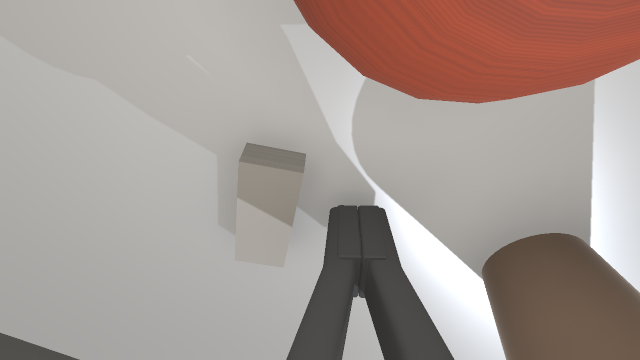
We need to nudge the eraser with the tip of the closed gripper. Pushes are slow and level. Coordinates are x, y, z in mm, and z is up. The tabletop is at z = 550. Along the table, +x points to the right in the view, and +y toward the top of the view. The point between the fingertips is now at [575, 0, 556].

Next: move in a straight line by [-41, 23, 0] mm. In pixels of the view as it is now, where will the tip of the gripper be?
[251, 181]

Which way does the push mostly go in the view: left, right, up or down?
left

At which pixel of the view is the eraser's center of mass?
[267, 211]

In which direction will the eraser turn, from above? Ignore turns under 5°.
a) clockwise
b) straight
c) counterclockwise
c

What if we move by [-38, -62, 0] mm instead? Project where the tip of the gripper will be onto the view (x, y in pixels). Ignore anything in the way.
[279, 302]
